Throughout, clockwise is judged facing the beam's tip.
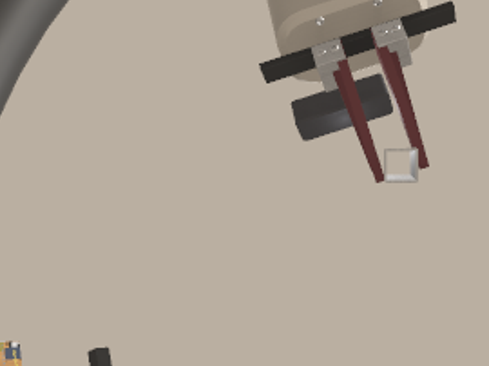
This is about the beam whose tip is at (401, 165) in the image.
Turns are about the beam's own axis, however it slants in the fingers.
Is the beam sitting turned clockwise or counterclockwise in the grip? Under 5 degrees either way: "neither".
clockwise
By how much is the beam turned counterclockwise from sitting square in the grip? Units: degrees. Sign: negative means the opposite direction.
-17
